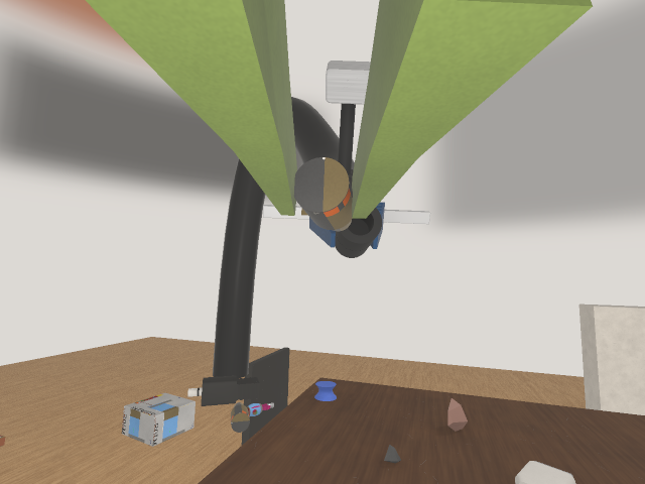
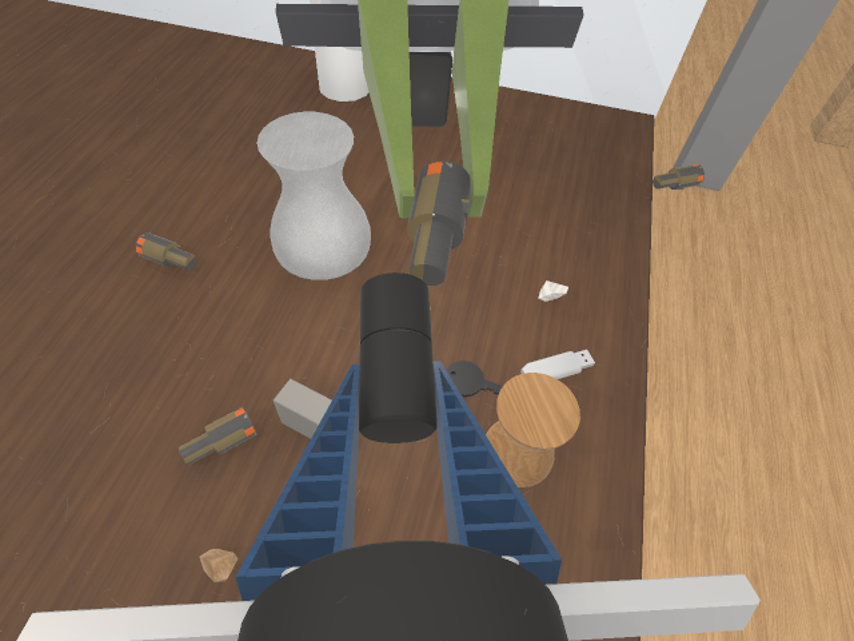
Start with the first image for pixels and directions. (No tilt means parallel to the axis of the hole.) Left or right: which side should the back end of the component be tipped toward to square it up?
Right
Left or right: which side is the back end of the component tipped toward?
Left
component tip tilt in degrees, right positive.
11
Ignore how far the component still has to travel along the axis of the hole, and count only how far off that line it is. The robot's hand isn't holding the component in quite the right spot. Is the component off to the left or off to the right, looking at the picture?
It's off to the left.
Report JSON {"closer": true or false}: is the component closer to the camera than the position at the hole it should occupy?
{"closer": true}
